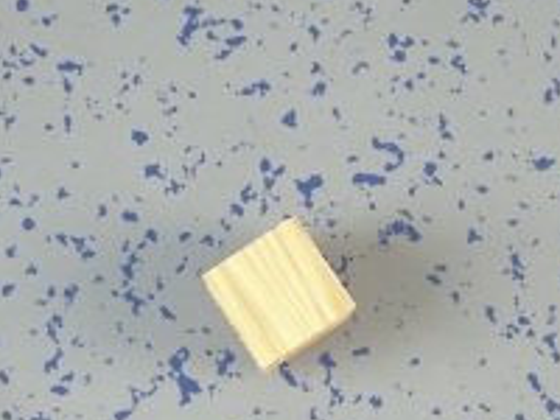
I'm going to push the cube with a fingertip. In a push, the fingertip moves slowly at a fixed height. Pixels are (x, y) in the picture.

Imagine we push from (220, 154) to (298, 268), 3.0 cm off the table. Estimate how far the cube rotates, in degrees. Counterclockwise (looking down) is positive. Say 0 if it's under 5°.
-37
